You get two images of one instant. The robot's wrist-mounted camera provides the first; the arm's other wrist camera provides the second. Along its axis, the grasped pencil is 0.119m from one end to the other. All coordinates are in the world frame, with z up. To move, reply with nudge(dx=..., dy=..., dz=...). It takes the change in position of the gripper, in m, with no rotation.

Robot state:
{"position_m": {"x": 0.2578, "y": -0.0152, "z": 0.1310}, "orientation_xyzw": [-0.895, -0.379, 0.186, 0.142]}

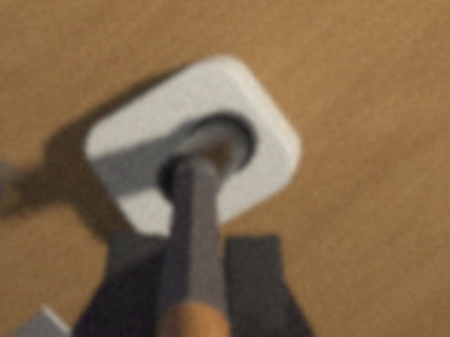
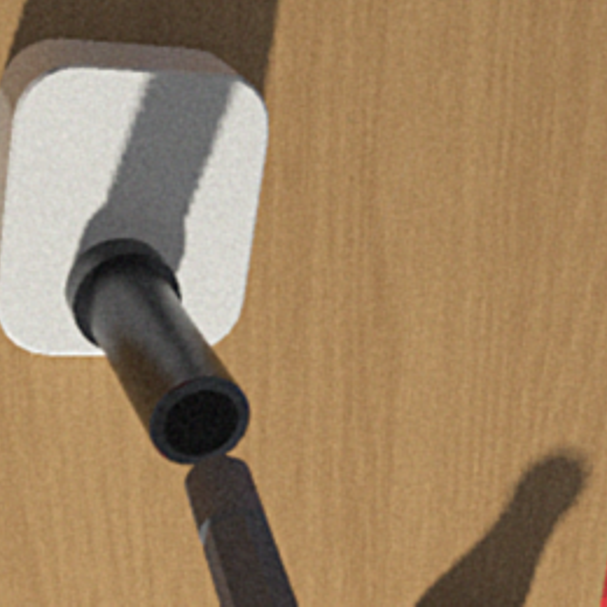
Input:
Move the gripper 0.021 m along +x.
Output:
nudge(dx=0.0210, dy=0.0000, dz=0.0000)
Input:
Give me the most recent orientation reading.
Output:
[-0.895, -0.379, 0.186, 0.142]
